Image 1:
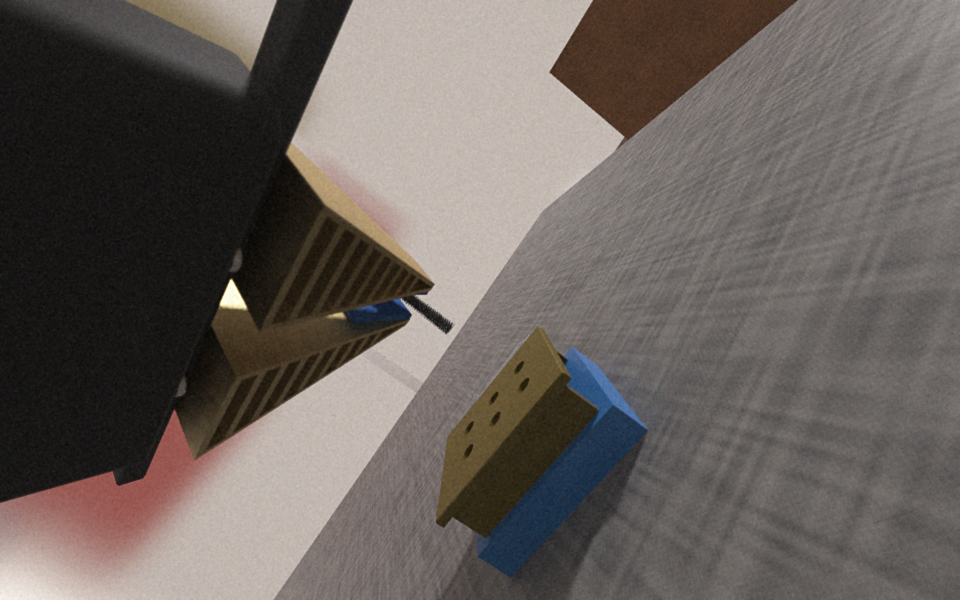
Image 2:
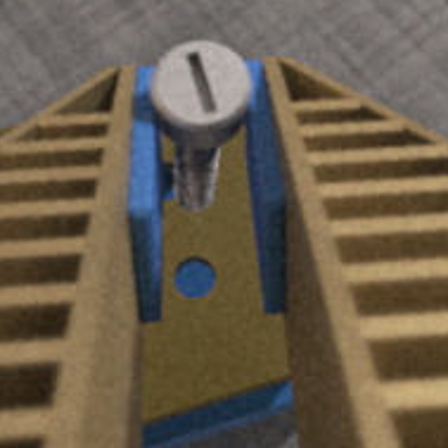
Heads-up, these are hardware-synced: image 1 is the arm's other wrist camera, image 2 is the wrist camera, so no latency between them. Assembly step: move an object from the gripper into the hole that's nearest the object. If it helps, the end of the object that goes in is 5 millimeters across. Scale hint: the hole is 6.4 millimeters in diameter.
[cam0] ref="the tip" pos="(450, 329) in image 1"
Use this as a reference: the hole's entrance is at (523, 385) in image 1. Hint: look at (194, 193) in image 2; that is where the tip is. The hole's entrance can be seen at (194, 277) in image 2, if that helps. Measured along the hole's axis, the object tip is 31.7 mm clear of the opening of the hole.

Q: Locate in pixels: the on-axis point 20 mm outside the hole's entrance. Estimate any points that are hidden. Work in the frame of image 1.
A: (476, 352)
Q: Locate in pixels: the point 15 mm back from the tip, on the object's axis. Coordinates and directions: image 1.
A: (414, 302)
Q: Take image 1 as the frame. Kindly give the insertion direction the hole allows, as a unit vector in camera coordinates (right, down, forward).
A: [0.80, 0.59, 0.13]
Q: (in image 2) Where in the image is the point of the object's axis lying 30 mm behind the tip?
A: (201, 84)
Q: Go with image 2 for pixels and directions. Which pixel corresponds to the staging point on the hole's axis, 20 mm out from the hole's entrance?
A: (193, 237)
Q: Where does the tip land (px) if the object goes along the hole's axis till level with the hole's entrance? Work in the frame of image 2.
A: (196, 264)
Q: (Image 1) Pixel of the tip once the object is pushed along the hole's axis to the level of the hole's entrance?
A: (524, 381)
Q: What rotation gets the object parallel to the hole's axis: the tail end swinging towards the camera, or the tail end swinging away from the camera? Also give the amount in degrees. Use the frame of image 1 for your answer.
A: away, 1°
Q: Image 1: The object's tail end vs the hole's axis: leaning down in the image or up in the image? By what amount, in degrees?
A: up, 2°
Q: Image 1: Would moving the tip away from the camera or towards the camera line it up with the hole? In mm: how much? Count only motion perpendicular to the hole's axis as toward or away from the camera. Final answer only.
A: towards, 2 mm
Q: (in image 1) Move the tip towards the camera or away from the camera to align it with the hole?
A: towards
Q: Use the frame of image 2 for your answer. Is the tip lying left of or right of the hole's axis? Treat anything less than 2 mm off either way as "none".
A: none
